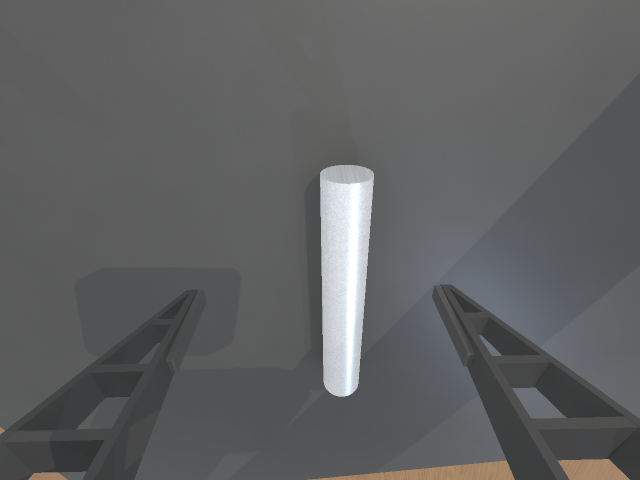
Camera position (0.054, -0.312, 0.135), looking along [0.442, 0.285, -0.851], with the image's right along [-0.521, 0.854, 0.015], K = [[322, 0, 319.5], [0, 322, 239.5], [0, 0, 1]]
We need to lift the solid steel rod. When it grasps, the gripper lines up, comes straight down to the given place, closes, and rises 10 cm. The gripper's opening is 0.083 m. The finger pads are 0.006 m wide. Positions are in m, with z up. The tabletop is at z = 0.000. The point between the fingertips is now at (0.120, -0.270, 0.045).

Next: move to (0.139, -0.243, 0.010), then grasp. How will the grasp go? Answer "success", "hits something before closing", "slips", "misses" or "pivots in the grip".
success

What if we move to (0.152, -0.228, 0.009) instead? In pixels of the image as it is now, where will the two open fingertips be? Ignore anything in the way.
(276, 320) and (430, 317)
